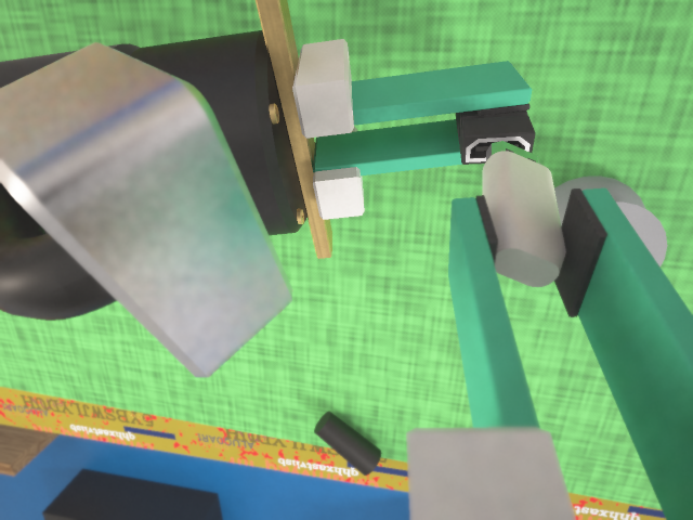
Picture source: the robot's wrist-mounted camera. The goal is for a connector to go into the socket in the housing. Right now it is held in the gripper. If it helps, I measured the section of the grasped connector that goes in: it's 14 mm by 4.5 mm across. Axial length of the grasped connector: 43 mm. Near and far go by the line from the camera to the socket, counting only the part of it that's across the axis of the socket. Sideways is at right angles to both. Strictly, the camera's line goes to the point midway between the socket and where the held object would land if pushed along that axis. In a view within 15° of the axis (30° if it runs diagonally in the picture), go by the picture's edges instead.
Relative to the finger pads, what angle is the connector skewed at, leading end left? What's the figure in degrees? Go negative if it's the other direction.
-10
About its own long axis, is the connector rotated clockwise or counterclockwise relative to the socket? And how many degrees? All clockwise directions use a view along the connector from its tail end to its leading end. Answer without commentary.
Clockwise, 25°
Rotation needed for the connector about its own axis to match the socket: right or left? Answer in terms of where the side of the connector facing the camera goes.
Left
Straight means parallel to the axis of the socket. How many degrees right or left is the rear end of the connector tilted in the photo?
6° left.
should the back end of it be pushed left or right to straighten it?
right
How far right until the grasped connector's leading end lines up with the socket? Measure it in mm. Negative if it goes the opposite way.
-4
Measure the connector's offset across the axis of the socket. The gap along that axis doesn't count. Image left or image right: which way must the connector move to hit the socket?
Image left
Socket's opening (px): [497, 149]
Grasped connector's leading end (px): [514, 154]
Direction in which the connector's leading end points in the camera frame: [0.23, -0.68, 0.69]
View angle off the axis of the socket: 31°
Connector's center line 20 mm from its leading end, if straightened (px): [528, 199]
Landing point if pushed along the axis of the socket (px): [512, 144]
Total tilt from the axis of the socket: 6°
